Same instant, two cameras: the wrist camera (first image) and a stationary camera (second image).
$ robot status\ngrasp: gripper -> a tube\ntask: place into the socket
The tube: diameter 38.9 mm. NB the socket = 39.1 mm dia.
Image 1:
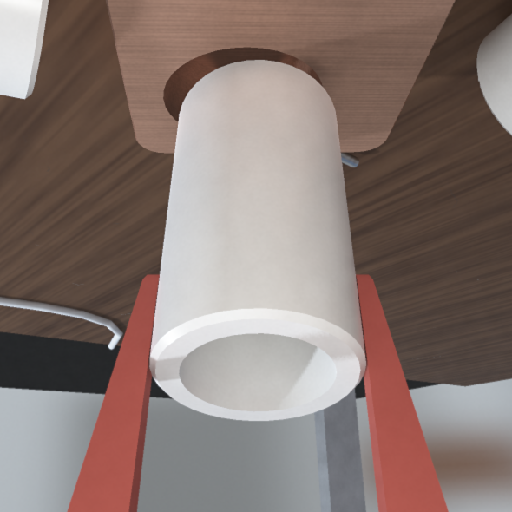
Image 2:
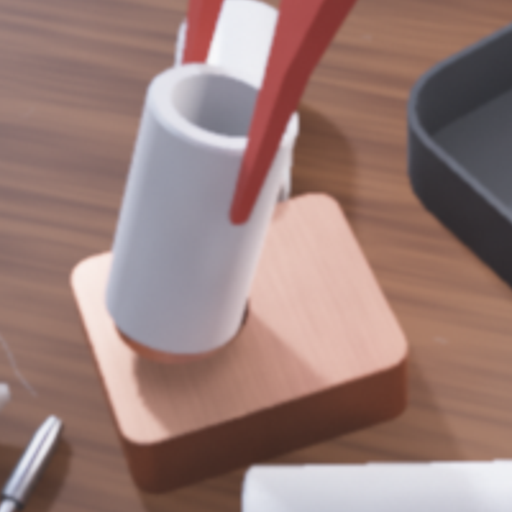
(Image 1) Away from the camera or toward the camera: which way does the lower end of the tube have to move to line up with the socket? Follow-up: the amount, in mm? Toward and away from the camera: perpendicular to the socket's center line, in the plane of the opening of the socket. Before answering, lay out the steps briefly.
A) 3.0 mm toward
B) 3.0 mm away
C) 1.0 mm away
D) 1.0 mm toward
Image 1: tip at [257, 128], socket at [243, 99]
Image 2: tip at [172, 304], socket at [181, 308]
Let g be the gap along the axis, d the offset away from image 1's camera, and s the offset to the right in image 1
s ≈ 3.2 mm
In image 1 it looks 7.2 mm out along the axis: 0.83 g + 0.56 d - 0.01 s = 7.2
In image 2 it looks -2.2 mm across the axis (right is positive): -0.97 d + 0.23 s = -2.2
Solving: g = 6.7 mm, d = 3.0 mm
Answer: A
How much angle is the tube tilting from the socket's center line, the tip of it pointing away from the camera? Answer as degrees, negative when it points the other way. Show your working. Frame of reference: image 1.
If it were straight, the tube would be seen about 59° from end-on
It's seen about 39° from end-on
Its rear end leans 59 - 39 = 20° toward the camera, so its tip points away from the camera
Answer: +20
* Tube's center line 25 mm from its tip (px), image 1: [257, 201]
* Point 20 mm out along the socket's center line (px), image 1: [246, 171]
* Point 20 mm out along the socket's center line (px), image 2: [172, 262]
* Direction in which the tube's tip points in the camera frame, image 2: [-0.24, 0.77, 0.59]
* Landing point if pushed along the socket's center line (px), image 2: [175, 320]
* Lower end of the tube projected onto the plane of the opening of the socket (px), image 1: [256, 105]
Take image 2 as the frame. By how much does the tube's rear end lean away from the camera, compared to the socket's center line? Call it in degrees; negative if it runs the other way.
+7
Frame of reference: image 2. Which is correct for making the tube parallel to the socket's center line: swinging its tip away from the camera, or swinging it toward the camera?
Away
